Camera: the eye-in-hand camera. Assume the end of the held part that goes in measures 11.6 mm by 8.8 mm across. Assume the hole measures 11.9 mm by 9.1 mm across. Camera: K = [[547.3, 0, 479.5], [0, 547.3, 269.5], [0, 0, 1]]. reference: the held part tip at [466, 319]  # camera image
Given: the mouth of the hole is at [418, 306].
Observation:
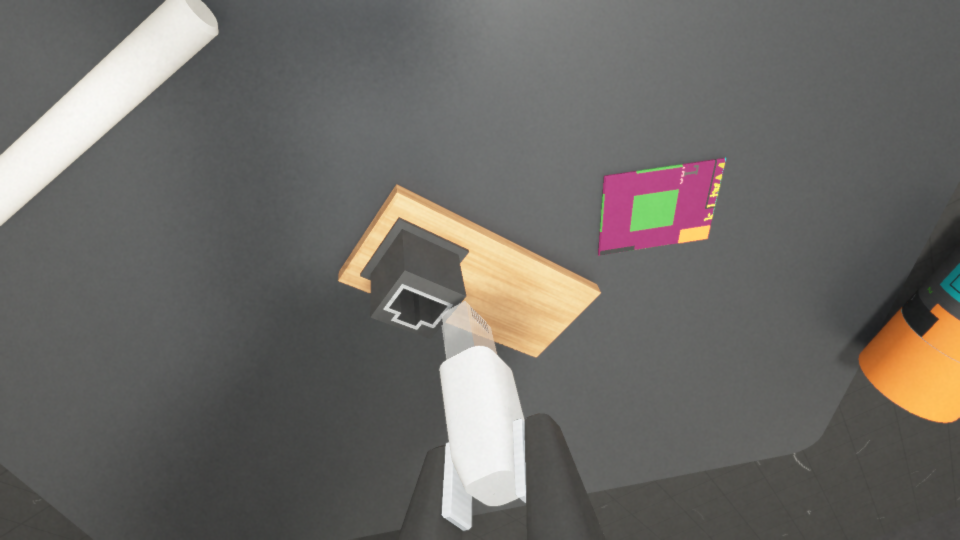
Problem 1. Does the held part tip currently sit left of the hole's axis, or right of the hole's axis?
right
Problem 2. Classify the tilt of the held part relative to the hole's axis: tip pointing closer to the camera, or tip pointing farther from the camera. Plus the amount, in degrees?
closer, 2°
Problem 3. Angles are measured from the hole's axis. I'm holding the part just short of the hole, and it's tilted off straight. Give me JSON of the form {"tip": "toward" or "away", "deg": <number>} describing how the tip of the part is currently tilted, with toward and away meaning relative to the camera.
{"tip": "toward", "deg": 2}
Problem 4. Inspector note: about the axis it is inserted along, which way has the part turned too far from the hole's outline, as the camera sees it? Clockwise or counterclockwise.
clockwise
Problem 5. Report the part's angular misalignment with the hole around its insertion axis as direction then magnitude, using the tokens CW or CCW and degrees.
CW 23
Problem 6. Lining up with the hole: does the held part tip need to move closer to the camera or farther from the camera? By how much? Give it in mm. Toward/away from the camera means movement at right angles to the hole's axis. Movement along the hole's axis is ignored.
closer, 4.7 mm
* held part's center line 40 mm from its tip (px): [497, 477]
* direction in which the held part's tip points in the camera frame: [-0.16, -0.66, 0.74]
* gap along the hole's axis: 1.7 mm
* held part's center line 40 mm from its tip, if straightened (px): [494, 473]
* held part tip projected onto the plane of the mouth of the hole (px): [465, 314]
